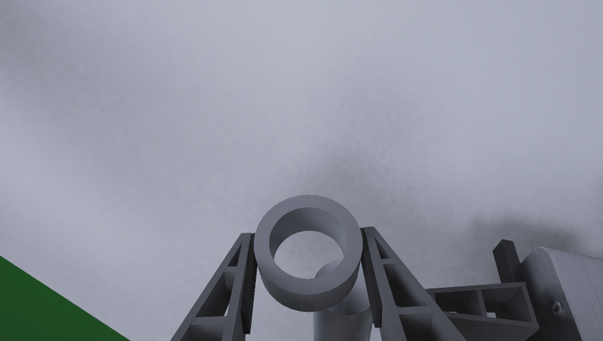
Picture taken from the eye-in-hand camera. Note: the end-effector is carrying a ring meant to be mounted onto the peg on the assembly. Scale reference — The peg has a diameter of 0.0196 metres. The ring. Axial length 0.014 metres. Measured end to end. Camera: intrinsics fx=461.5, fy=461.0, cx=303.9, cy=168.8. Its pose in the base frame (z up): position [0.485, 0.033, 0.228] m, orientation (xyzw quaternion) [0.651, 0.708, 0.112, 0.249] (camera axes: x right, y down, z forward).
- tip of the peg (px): [345, 285]
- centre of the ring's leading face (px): [309, 262]
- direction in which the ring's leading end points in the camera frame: [0.03, 0.57, 0.82]
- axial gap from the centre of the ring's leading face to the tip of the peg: 9.4 mm
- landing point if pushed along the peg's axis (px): [309, 281]
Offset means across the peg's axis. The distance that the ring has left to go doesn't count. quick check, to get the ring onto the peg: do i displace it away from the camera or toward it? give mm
toward the camera, 1.1 mm
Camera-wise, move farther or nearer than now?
Nearer
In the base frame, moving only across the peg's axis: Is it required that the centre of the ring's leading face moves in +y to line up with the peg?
yes
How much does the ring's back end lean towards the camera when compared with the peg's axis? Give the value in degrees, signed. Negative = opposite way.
13
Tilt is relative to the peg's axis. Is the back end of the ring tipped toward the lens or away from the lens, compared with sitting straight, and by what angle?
Toward the lens, 13°
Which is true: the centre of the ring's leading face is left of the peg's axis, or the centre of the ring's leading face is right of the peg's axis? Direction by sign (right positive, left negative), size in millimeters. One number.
-11.0
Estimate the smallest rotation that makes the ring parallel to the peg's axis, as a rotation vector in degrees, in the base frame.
[0, -13, 2]
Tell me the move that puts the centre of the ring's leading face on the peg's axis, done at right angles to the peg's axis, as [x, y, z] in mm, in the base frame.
[-0.1, 11.0, -0.5]
